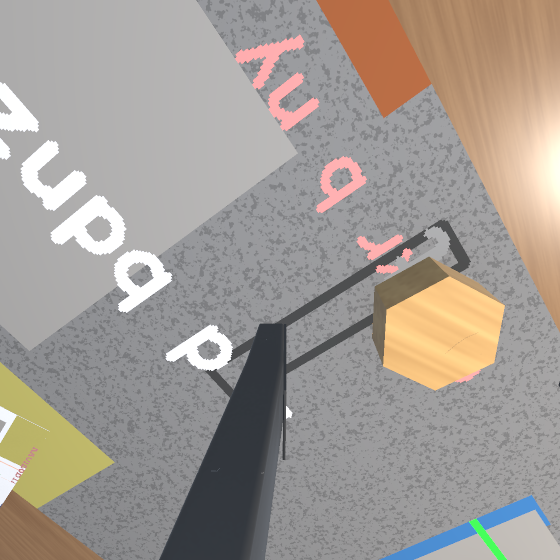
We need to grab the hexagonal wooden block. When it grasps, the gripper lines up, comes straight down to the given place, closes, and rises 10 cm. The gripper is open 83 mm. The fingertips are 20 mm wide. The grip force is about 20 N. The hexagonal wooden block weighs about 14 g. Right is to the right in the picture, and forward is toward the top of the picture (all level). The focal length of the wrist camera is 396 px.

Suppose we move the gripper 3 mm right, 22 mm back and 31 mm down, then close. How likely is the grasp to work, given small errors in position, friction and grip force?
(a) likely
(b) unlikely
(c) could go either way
c

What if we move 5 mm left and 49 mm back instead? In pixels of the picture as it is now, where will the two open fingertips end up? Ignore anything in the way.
(269, 475) and (511, 479)
